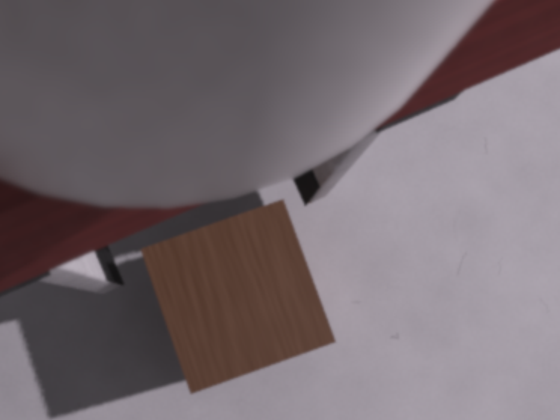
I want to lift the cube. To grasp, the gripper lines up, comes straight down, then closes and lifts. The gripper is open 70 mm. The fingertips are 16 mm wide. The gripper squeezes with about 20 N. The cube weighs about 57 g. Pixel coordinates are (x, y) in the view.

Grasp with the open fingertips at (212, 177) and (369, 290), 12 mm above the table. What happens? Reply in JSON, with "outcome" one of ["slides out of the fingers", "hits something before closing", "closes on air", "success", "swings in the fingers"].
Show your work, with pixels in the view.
Way in: clear.
The fingers overlap it by 34 mm from their tips.
They meet a corner or a slope.
That's too steep for friction to hold.
Answer: {"outcome": "slides out of the fingers"}
